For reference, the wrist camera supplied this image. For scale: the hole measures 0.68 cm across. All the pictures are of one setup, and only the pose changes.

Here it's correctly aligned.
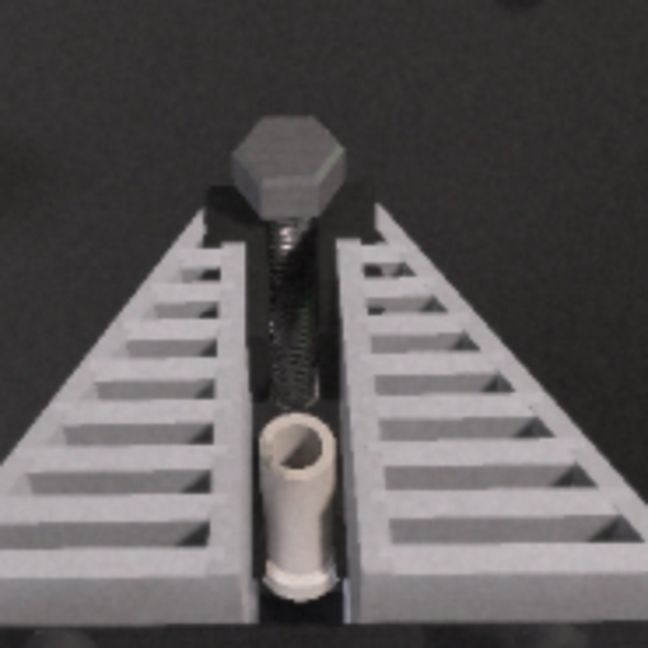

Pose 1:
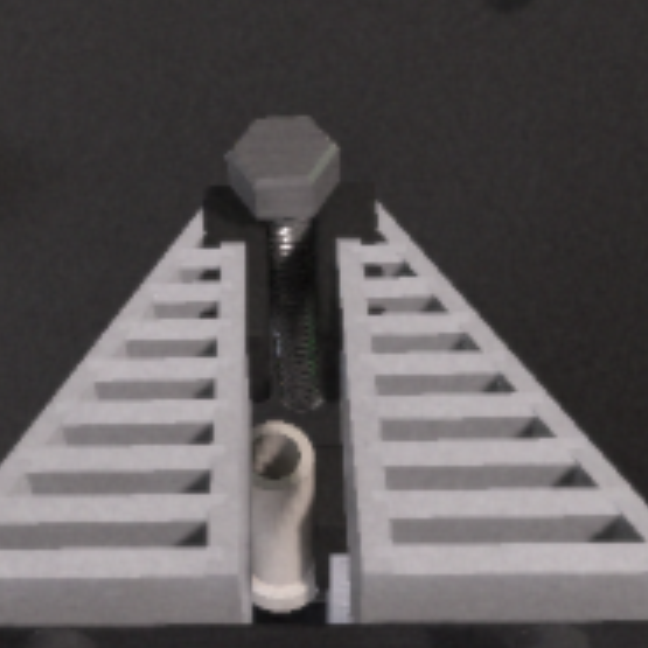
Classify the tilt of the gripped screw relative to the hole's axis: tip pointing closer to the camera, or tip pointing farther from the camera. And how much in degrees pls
0 deg
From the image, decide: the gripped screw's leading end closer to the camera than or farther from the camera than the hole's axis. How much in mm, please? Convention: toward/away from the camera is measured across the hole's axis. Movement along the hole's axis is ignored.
2.5 mm farther

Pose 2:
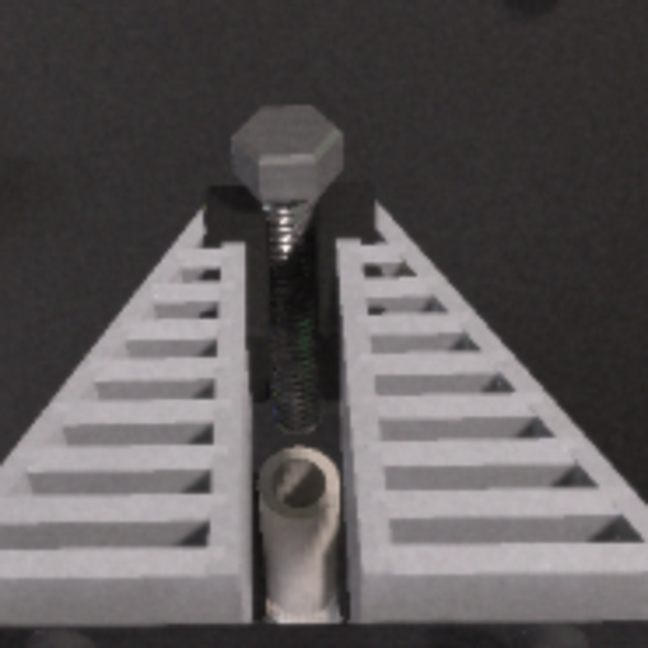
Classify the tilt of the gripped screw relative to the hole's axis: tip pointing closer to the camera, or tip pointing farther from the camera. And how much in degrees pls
8 deg closer
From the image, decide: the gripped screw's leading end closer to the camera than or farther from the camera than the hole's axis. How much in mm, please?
3.9 mm farther

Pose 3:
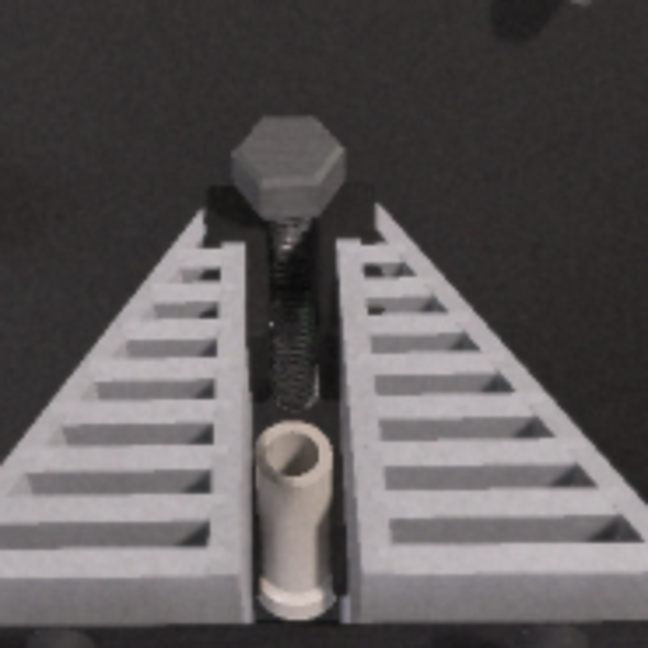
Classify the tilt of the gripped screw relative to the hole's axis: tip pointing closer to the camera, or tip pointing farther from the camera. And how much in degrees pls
3 deg farther
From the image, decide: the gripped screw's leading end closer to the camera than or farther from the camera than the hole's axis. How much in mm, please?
1.1 mm farther

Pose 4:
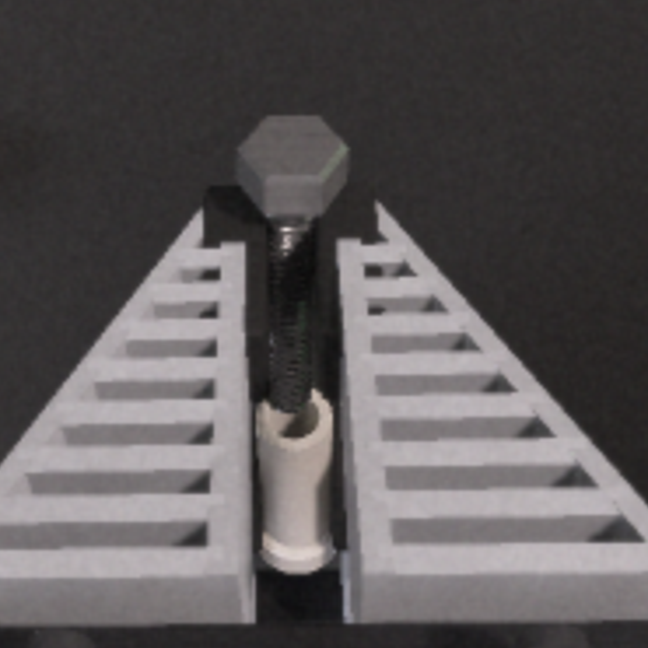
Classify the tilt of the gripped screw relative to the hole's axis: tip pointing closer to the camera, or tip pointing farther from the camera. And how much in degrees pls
1 deg closer
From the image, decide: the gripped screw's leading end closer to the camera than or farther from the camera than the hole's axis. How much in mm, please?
3.3 mm closer

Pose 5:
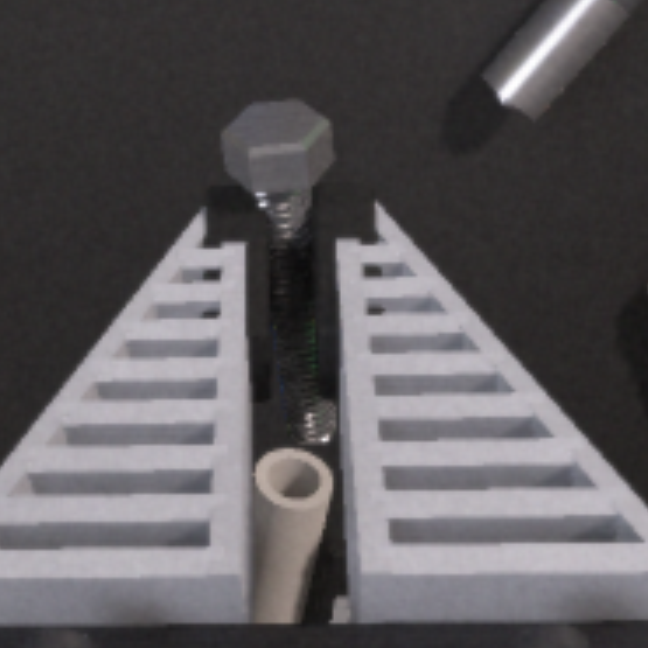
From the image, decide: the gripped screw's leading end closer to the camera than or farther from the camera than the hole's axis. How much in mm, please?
3.3 mm closer

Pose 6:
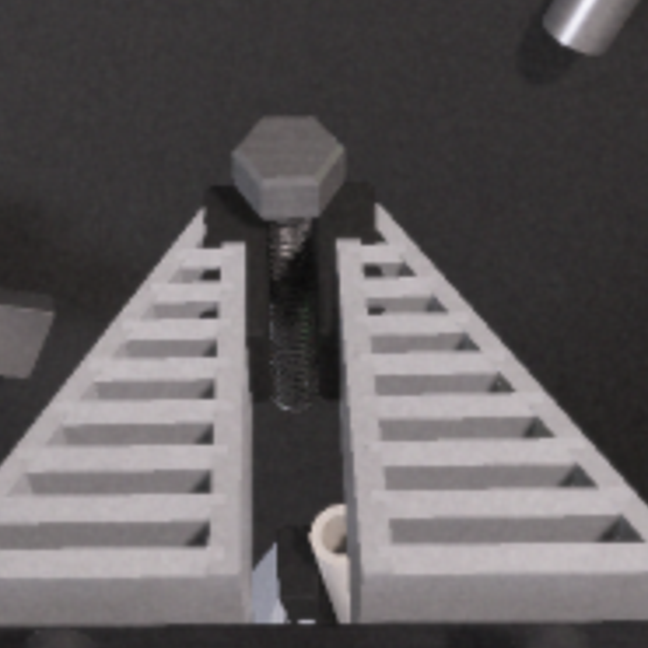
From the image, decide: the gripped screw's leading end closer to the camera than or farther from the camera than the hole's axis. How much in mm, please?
3.2 mm closer
